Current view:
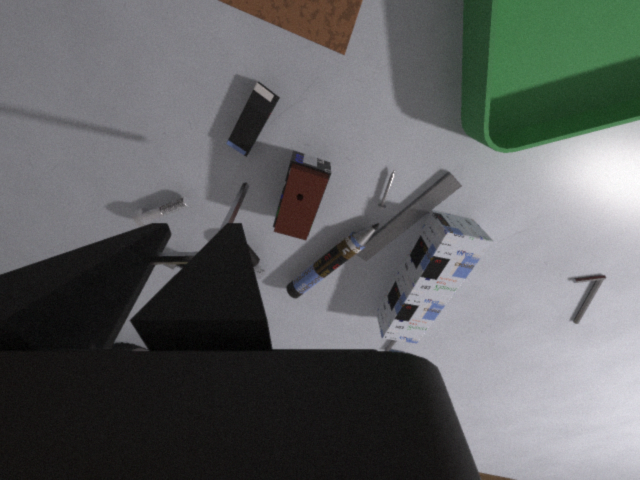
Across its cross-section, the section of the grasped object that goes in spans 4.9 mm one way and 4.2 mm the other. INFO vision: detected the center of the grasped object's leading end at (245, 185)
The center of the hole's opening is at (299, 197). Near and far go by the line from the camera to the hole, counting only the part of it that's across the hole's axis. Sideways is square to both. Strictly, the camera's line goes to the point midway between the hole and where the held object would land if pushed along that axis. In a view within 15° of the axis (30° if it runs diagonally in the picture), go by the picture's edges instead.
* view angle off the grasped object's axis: 27°
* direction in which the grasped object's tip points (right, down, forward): [-0.04, -0.58, 0.82]
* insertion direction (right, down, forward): [0.00, -0.57, 0.82]
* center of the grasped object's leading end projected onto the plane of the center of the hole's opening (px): (249, 179)
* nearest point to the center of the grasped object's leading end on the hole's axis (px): (298, 203)
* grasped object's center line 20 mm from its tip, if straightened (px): (237, 200)
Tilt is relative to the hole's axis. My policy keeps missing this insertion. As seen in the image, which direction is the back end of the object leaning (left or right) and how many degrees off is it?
Right, 2 degrees
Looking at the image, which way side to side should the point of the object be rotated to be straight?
Right
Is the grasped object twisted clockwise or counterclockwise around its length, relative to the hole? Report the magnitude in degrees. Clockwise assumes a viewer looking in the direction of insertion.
Can't tell exactly from this view: probably between 11° clockwise and 24° counterclockwise. A closer look or another angle would help.
